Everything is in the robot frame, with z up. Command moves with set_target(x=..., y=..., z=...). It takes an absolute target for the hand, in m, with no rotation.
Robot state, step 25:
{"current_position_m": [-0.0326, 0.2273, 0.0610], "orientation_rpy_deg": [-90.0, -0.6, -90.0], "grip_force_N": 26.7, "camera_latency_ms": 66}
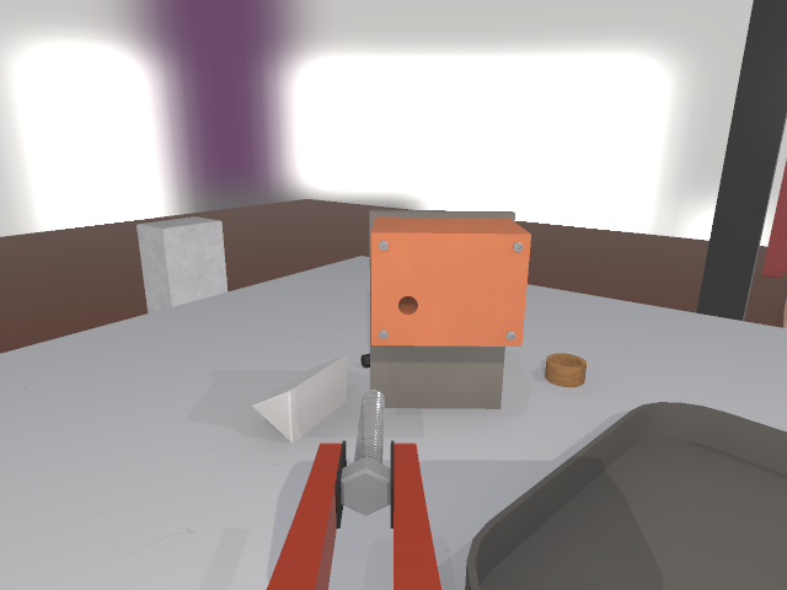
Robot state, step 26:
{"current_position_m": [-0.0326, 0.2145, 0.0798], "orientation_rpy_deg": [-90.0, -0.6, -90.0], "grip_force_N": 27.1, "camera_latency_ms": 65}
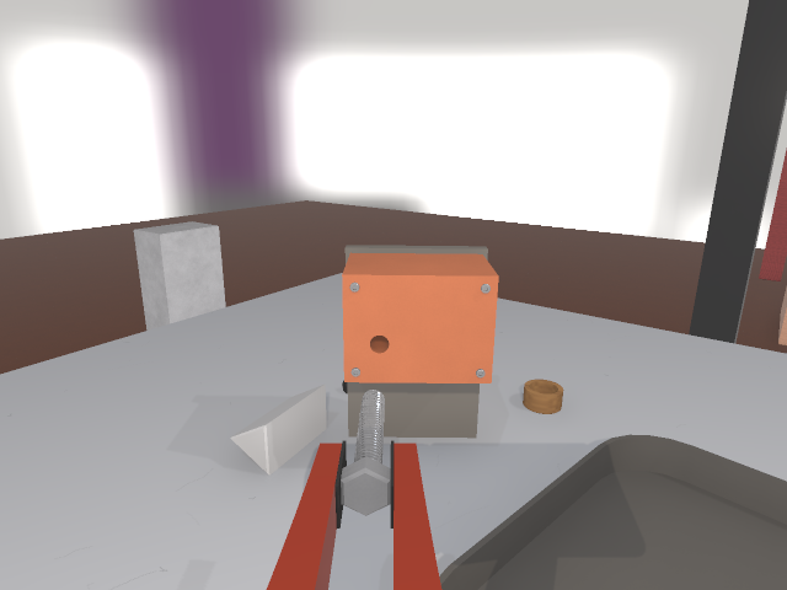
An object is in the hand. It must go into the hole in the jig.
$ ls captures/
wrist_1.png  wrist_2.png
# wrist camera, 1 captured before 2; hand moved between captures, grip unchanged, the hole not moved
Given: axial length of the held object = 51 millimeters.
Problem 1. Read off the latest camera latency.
65 ms
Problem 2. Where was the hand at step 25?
[-0.0326, 0.2273, 0.0610]
